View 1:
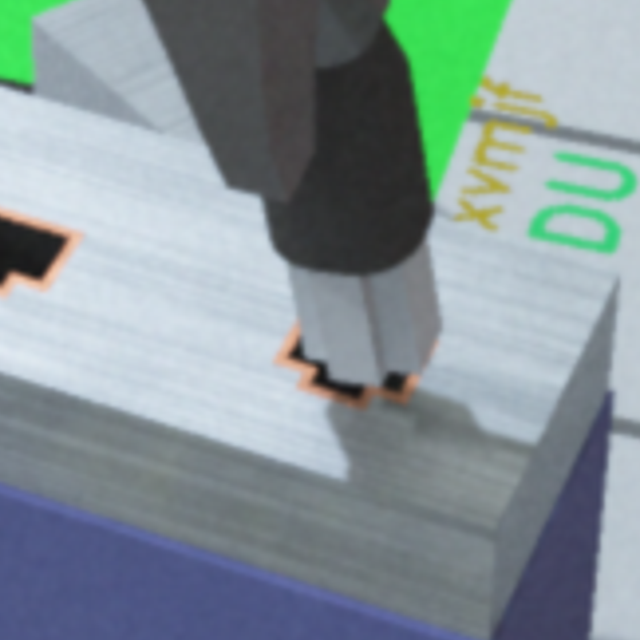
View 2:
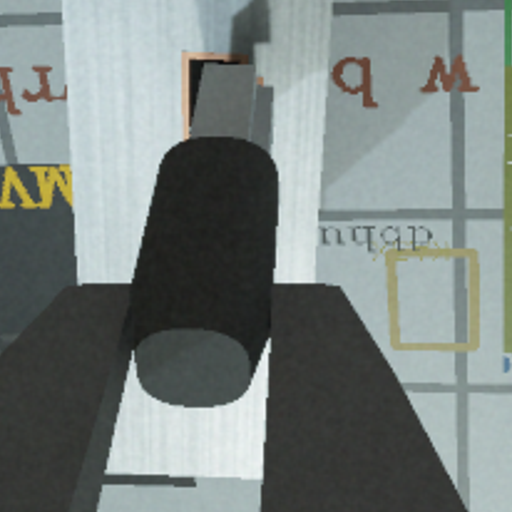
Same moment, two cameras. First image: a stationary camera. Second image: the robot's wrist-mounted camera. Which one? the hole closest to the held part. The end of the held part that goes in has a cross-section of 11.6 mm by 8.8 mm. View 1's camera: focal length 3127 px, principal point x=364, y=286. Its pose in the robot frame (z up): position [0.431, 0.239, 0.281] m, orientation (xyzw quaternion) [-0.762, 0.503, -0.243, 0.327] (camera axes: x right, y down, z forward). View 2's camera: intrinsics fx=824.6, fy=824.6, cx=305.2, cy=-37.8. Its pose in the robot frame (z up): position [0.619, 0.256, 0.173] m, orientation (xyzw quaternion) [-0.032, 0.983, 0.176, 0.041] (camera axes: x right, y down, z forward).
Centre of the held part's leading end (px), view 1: x=375, y=344
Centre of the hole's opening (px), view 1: x=356, y=352
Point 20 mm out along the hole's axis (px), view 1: x=357, y=206
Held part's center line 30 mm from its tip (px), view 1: x=329, y=101
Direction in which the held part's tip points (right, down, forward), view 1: [0.14, 0.73, 0.67]
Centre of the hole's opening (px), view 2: x=214, y=98
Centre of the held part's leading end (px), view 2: x=232, y=98
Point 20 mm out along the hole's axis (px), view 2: x=196, y=185
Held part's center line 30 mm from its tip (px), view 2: x=204, y=292
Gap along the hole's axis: 5 mm
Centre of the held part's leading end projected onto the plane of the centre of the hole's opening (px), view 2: x=235, y=79
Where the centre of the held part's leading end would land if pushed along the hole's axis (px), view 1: x=374, y=381

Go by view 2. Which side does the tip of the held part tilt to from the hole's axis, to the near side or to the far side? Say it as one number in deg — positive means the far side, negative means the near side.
-9

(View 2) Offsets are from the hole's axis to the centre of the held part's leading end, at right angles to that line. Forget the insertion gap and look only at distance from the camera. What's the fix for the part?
Move it away from the camera.

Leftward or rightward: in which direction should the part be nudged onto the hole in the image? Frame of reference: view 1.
Leftward

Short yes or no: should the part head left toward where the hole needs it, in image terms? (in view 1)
Yes

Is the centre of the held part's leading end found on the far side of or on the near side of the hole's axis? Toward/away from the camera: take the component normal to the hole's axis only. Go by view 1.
Near side

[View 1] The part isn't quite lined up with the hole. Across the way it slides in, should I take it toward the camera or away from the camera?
away
